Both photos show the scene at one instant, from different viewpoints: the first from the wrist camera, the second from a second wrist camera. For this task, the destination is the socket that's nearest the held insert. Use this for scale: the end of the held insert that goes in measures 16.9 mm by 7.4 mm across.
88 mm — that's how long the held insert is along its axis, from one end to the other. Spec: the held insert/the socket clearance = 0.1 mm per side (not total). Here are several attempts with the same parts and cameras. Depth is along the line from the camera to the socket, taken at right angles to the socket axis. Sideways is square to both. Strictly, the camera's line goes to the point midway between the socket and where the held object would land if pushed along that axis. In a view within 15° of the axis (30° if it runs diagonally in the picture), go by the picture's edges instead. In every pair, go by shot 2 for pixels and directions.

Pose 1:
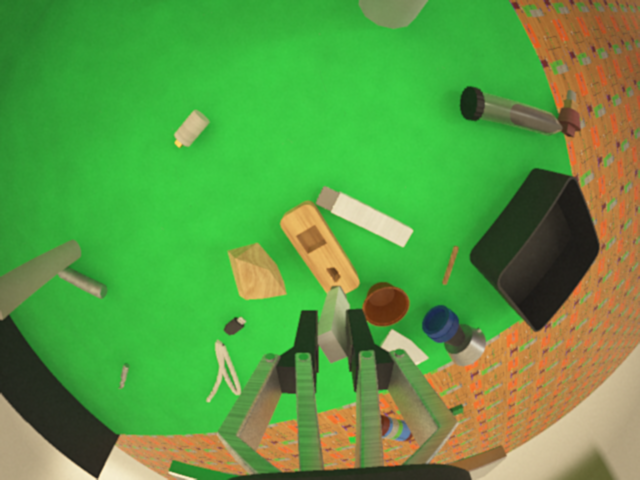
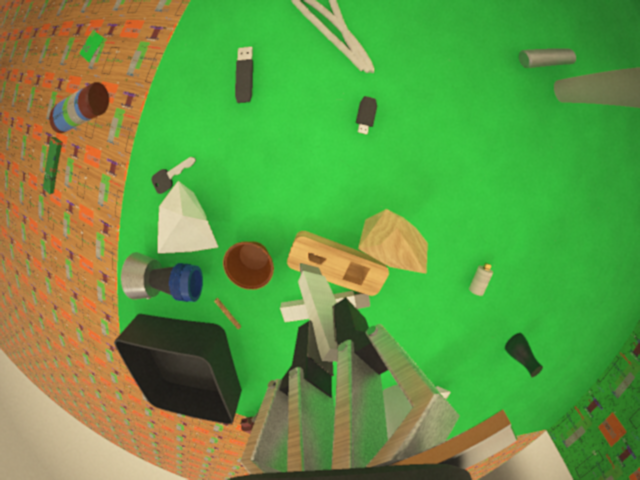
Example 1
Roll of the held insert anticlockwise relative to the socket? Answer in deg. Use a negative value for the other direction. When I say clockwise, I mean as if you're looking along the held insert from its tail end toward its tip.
-1

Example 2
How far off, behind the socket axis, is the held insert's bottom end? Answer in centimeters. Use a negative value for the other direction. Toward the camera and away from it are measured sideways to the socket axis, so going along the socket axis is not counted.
-0.17

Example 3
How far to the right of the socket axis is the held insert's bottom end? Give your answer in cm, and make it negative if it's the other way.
-0.62

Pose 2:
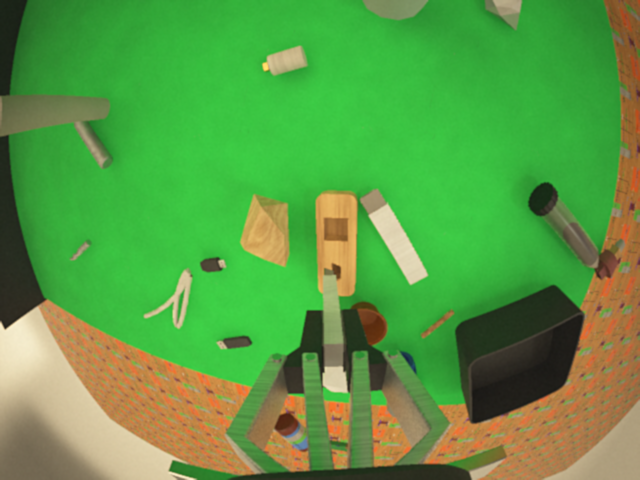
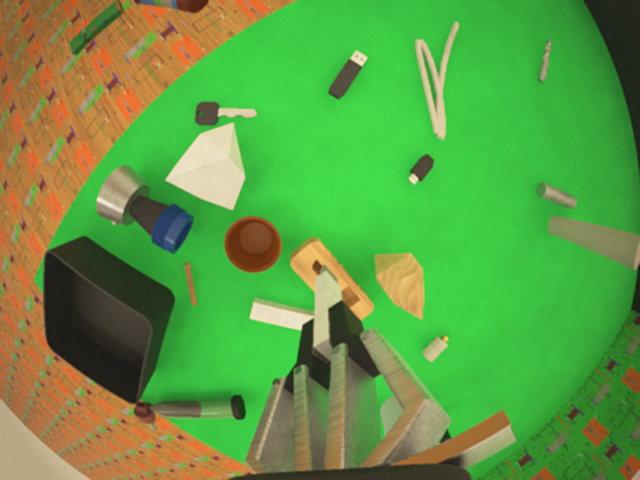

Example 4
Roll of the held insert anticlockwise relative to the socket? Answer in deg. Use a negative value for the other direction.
0

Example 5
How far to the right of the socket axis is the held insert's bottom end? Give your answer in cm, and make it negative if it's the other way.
+0.51

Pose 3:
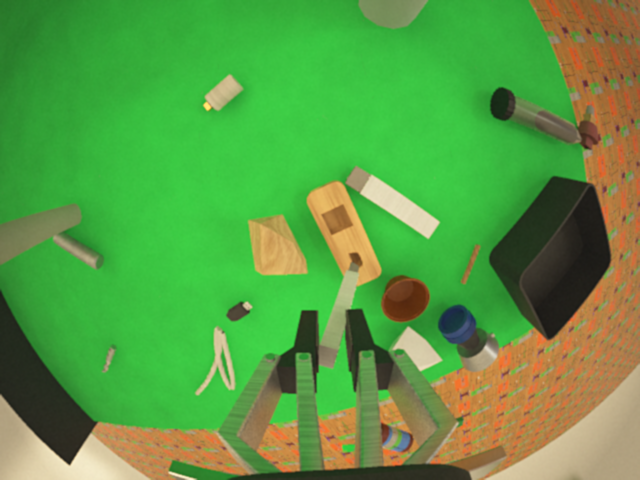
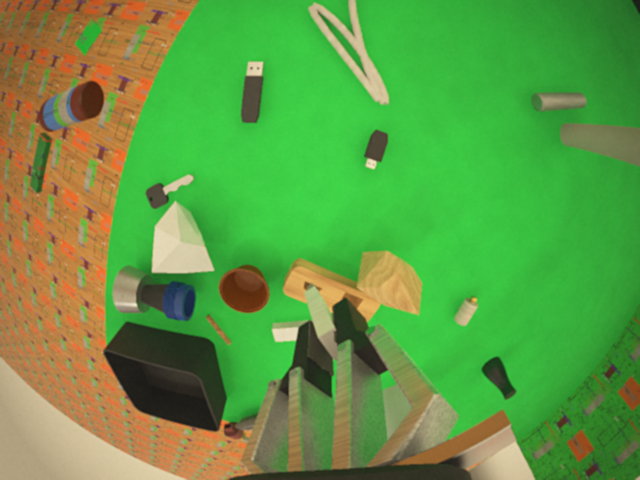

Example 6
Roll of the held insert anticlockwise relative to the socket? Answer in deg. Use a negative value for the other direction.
-34

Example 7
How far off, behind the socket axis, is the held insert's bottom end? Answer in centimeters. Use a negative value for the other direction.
-0.49

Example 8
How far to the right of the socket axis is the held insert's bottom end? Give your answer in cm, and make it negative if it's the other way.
+0.09

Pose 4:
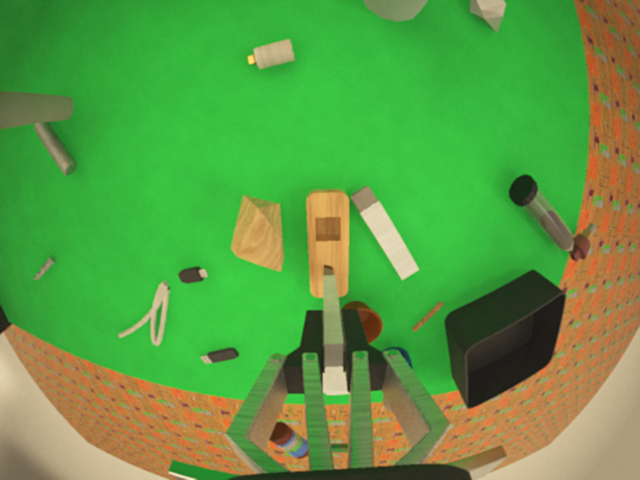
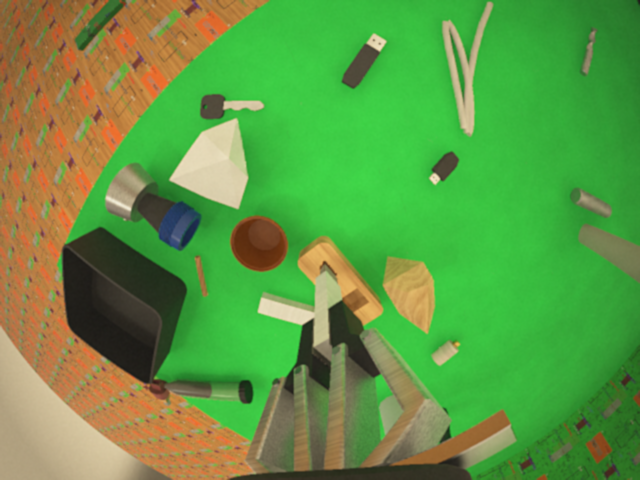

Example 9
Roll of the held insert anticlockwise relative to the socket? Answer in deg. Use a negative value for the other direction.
0

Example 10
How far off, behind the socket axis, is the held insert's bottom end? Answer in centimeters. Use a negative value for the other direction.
0.00

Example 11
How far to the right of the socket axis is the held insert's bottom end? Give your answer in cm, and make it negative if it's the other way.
0.00

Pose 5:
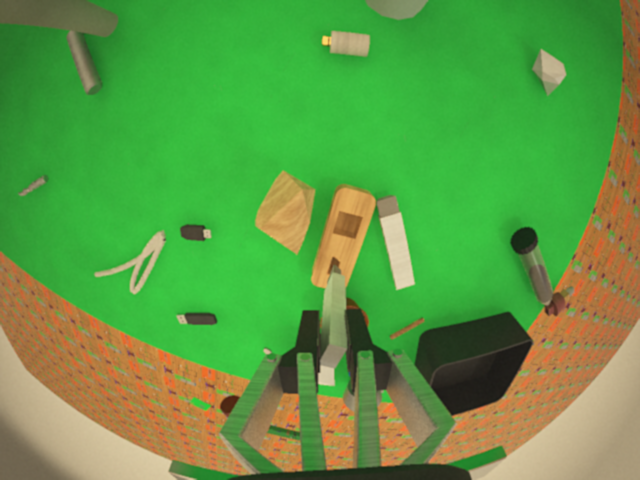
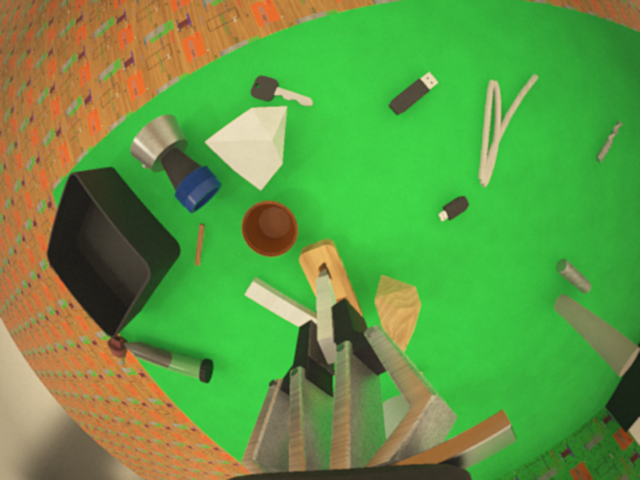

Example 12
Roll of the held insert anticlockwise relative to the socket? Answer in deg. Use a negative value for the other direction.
-4

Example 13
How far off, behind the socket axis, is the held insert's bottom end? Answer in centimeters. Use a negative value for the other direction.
0.00

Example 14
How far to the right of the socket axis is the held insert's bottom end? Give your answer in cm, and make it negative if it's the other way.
-0.01

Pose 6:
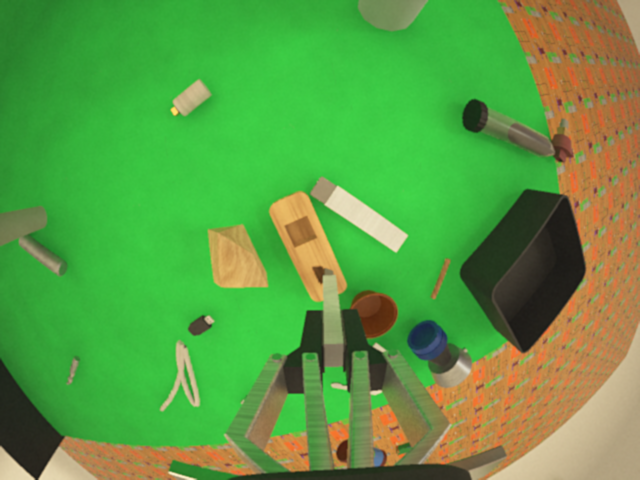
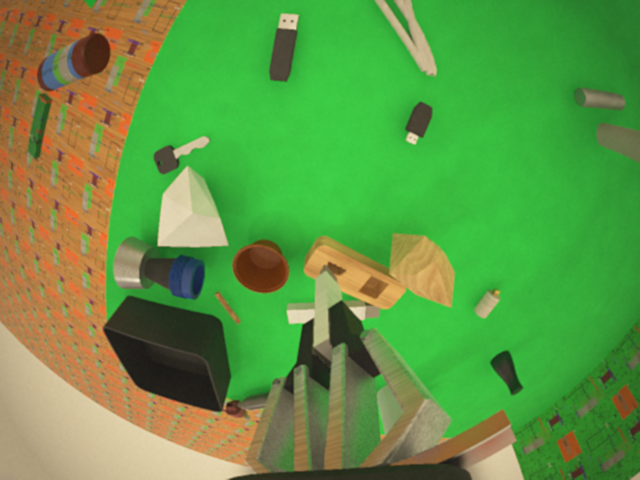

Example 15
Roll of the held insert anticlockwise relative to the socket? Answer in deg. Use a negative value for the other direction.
-22

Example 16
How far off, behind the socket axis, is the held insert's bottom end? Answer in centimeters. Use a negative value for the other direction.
+0.21

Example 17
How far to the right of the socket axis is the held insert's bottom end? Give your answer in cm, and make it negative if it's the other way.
-0.64
